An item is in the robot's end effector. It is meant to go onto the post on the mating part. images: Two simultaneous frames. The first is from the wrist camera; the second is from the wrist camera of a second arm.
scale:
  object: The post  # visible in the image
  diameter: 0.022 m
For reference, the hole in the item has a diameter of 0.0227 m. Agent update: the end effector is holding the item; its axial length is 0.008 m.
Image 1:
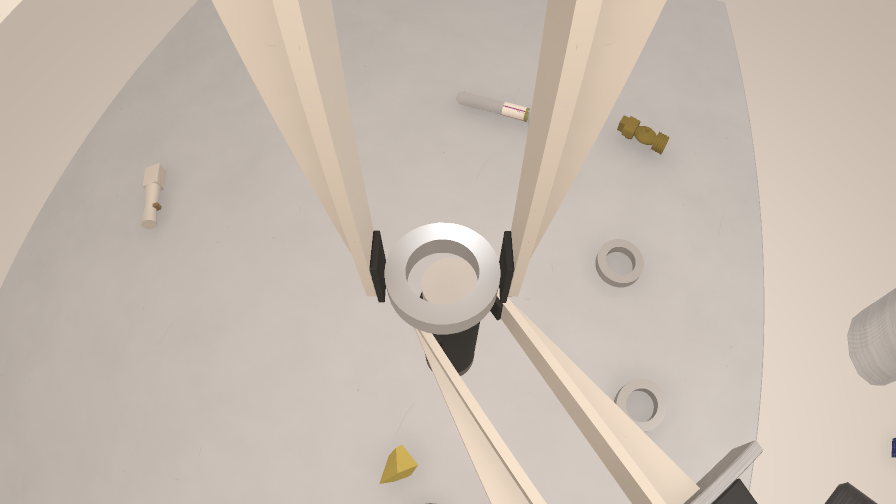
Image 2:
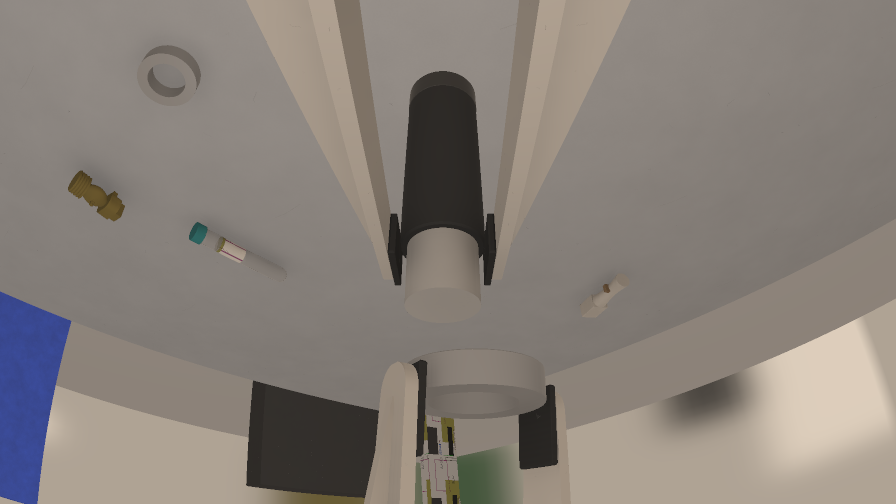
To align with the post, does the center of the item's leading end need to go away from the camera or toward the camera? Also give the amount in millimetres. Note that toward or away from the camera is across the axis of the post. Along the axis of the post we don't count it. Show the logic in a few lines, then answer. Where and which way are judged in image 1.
Image 1: leading end at [442, 283], post at [450, 283]
Image 2: leading end at [473, 372], post at [442, 306]
Let g be the gap along the axis, d the offset away from image 1's camera, and s the offset to the right in image 1
s ≈ -2.9 mm
In image 1 it looks 0.2 mm out along the axis: 0.42 g + 0.91 d + 0.02 s = 0.2
In image 2 it looks 16.8 mm out along the axis: 0.89 g + 0.4 d - 0.24 s = 16.8
Solving: g = 22.7 mm, d = -10.2 mm
Final answer: Away, 10.2 mm
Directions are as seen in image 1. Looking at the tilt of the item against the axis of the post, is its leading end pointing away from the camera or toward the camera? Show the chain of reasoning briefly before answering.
If it were straight, the item would be seen about 25° from end-on
It's seen about 27° from end-on
Its tail end leans 27 - 25 = 2° away from the camera, so its leading end points toward the camera
Final answer: Toward
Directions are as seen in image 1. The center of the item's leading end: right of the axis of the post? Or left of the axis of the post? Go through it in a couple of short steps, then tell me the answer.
Leading end at [442, 283], post at [450, 283]
Gap along the axis ≈ 22.9 mm
Pushed straight on, it lands at [443, 309]
Its miss has a component of 7.8 px left
Scale that way ≈ 2.71 px/mm
Offset = 7.8 / 2.71 = 2.9 mm
Final answer: Left
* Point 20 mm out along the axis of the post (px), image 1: [451, 258]
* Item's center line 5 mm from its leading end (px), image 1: [442, 275]
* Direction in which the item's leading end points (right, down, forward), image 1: [0.00, 0.52, 0.86]
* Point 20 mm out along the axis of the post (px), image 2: [443, 372]
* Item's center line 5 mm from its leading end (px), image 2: [473, 391]
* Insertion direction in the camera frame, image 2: [-0.01, -0.83, 0.56]
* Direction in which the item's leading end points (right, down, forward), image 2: [0.02, -0.85, 0.53]
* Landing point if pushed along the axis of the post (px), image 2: [470, 293]
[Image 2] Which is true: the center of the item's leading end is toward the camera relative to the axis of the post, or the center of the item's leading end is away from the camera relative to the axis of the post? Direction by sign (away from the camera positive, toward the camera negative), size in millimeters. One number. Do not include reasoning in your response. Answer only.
-7.1
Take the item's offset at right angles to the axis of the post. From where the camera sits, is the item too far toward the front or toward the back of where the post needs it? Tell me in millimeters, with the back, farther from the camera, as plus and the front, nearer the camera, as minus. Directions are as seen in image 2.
-7.1 mm
